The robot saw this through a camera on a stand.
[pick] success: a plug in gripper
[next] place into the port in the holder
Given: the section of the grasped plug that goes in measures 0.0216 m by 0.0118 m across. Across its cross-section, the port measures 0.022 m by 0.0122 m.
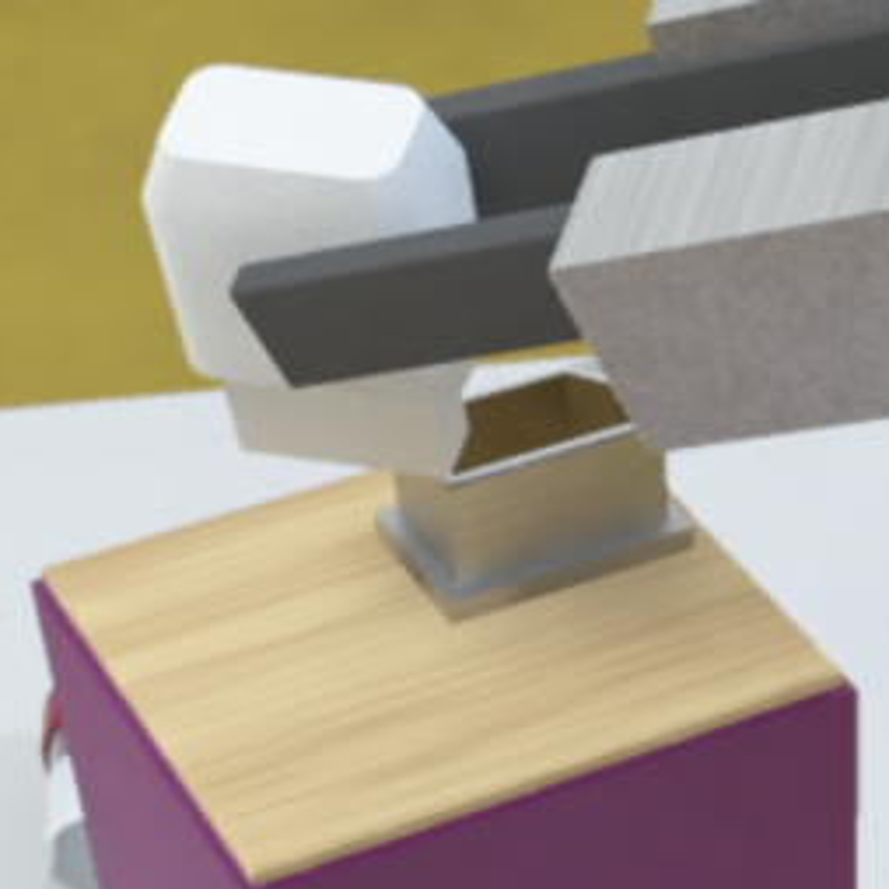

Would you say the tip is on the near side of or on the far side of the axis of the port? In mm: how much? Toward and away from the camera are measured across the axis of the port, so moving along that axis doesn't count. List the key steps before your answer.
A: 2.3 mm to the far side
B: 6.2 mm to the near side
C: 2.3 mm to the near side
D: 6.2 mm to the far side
Tip at [362, 425], port at [525, 418]
Gap along the axis ≈ 4.3 mm
Pushed straight in, it lands at [367, 463]
Its miss has a component of 33.5 px to the near side
Scale that way ≈ 5.4 px/mm
Offset = 33.5 / 5.4 = 6.2 mm
Final answer: B
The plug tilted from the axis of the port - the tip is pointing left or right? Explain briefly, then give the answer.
Tip at [362, 425]
30 mm back along its center line: [305, 180]
If it were straight, that would be at [326, 144]
The difference has a component of 24.1 px left
At about 10.93 px/mm, that's 24.1 / 10.93 = 2.2 mm
Its top leans asin(2.2 / 30) = 4° that way, so its tip points right
Final answer: Right
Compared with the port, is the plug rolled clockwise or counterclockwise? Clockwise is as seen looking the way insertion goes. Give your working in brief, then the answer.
Across its tip, its midline runs from [260, 412] to [465, 439]
Matched to the port, that would run from [264, 466] to [458, 385]
So it's rolled about 43° clockwise
Final answer: Clockwise
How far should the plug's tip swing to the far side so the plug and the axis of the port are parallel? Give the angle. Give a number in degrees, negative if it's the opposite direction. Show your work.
If it were straight, the plug would be seen about 58° from end-on
It's seen about 48° from end-on
Its top leans 58 - 48 = 10° to the near side, so its tip points to the far side
Final answer: -10
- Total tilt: 11°
